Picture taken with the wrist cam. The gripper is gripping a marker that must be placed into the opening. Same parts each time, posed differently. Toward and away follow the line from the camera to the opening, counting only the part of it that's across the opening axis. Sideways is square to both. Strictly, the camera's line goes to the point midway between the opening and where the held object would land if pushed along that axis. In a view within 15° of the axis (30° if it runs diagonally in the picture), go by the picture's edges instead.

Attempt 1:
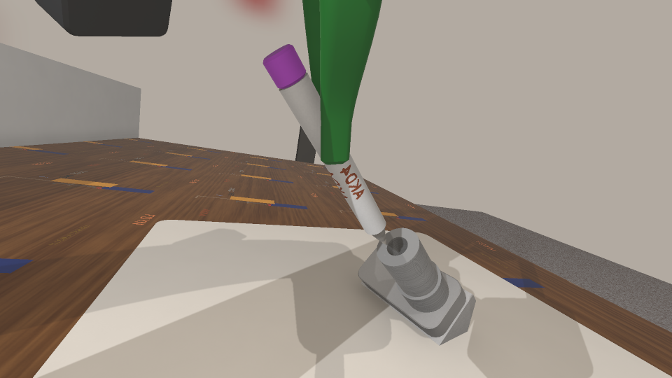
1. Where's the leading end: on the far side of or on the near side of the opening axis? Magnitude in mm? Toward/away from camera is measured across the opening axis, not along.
3 mm to the near side
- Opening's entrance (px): (397, 246)
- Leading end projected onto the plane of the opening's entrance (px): (392, 253)

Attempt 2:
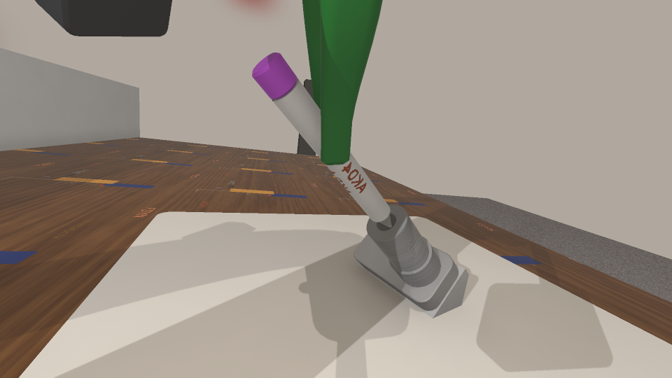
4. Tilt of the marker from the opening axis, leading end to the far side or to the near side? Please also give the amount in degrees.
6° to the far side
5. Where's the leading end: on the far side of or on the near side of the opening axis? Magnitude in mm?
6 mm to the near side
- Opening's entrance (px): (386, 221)
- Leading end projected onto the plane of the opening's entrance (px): (390, 226)

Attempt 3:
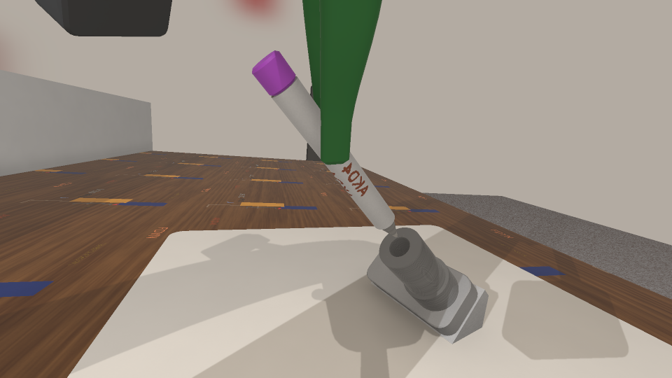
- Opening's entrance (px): (399, 246)
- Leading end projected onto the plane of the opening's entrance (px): (403, 244)

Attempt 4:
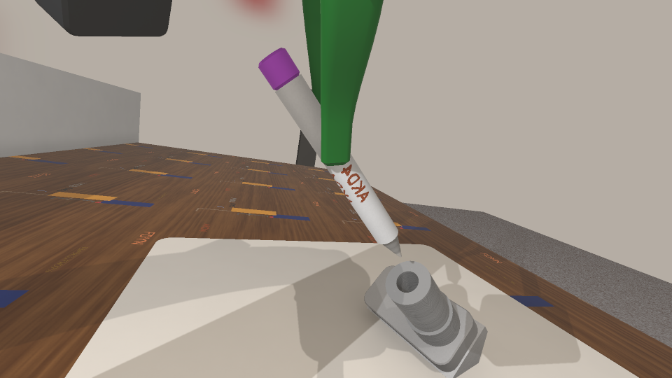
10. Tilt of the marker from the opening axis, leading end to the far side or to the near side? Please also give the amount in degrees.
11° to the near side
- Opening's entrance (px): (407, 281)
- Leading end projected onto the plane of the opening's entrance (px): (415, 277)

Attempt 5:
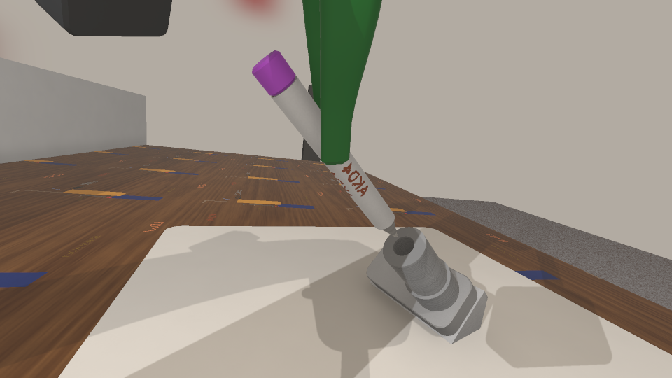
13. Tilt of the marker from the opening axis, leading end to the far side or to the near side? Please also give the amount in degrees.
0°
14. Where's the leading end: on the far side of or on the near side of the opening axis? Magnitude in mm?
0 mm
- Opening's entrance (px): (403, 245)
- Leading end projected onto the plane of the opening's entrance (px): (403, 245)

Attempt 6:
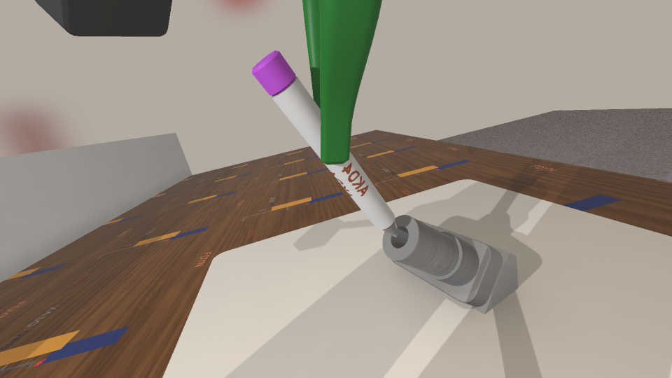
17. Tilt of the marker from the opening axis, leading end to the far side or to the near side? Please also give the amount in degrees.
8° to the far side
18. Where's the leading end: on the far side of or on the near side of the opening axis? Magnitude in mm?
0 mm
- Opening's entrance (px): (399, 237)
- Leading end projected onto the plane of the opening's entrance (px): (399, 237)

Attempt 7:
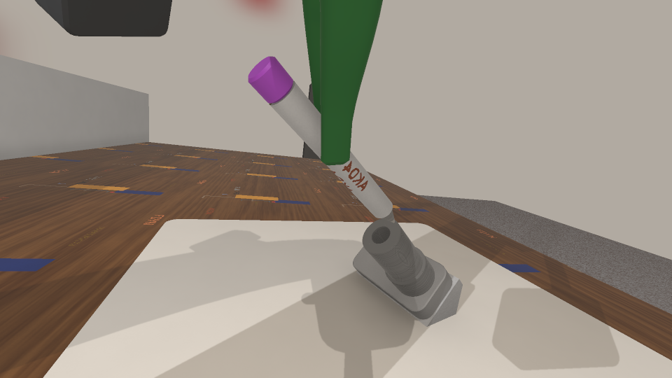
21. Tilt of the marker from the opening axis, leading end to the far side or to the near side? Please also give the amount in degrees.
8° to the far side
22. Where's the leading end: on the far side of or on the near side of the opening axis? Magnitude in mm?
8 mm to the near side
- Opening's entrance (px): (380, 234)
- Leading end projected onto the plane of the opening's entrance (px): (401, 231)

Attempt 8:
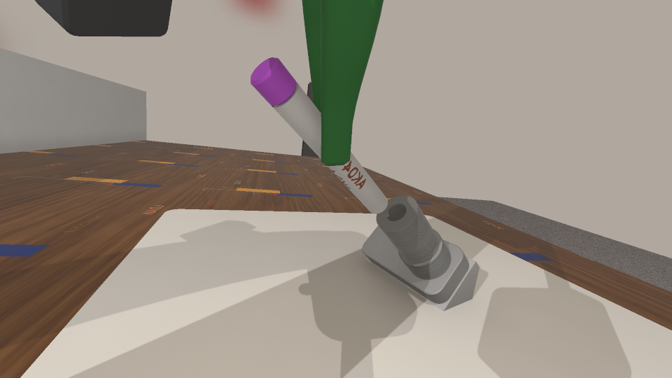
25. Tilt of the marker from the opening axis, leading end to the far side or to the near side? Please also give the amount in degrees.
13° to the far side
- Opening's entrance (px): (396, 212)
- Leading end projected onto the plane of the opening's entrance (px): (388, 216)
